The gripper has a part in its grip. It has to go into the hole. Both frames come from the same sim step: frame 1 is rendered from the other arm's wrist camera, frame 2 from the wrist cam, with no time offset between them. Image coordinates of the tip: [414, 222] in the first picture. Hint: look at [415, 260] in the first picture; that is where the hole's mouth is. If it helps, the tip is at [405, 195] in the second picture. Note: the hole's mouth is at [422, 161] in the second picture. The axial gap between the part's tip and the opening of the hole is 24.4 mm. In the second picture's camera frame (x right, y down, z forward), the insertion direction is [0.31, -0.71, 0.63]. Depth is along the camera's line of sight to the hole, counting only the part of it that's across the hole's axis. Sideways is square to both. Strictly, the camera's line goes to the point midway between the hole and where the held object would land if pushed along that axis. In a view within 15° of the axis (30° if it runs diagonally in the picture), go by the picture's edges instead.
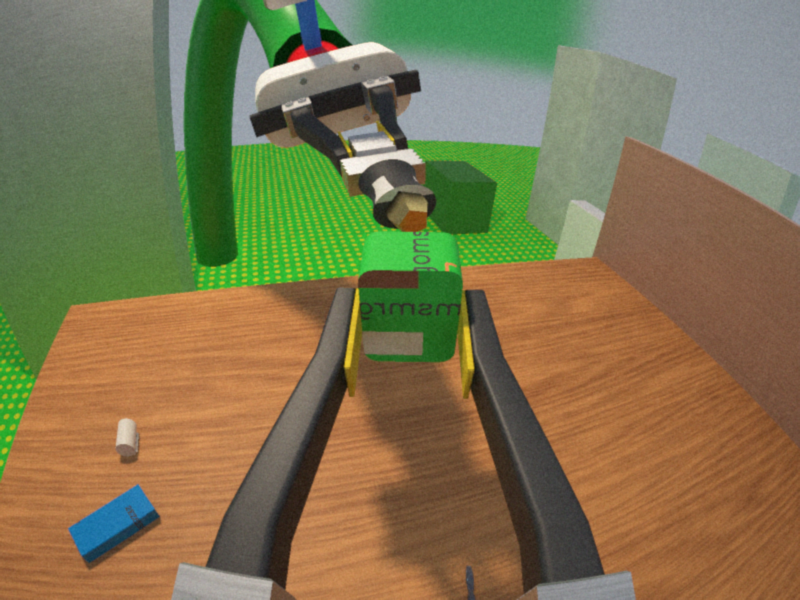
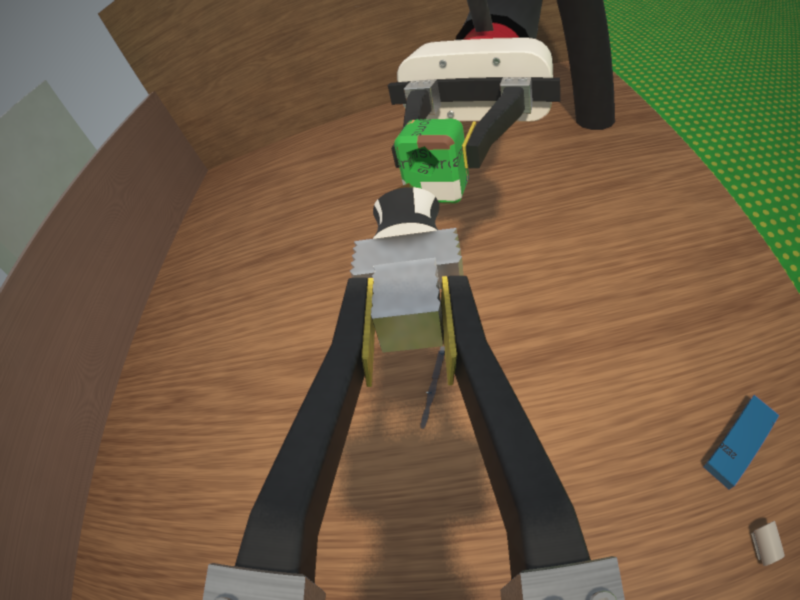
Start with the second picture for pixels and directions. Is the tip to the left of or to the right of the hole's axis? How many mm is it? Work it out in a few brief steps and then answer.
Tip at [405, 195], hole at [422, 161]
Gap along the axis ≈ 24.4 mm
Pushed straight in, it lands at [423, 165]
Its miss has a component of 2.6 px to the right
Scale that way ≈ 2.37 px/mm
Offset = 2.6 / 2.37 = 1.1 mm
Answer: right, 1.1 mm
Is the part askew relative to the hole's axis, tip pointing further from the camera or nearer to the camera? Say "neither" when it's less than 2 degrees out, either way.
further
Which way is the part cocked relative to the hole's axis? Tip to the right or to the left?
left
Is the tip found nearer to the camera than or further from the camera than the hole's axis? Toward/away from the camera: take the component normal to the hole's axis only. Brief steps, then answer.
The second picture: tip at [405, 195], hole at [422, 161]
The first picture: tip at [414, 222], hole at [415, 260]
Let g be the gap along the axis, d the offset away from the second picture's camera, and s the offset to the right in the second picture
s ≈ 1.1 mm
In the second picture it looks 14.3 mm out along the axis: 0.55 g + 0.84 d = 14.3
In the first picture it looks 13.0 mm out along the axis: 0.59 g - 0.67 d - 0.45 s = 13.0
Solving: g = 24.2 mm, d = 1.2 mm
Answer: further
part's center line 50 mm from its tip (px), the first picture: [377, 163]
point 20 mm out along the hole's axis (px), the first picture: [415, 224]
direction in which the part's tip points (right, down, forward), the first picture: [0.30, 0.65, -0.70]
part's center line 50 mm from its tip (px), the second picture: [407, 280]
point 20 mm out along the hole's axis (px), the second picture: [408, 185]
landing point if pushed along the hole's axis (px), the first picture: [414, 264]
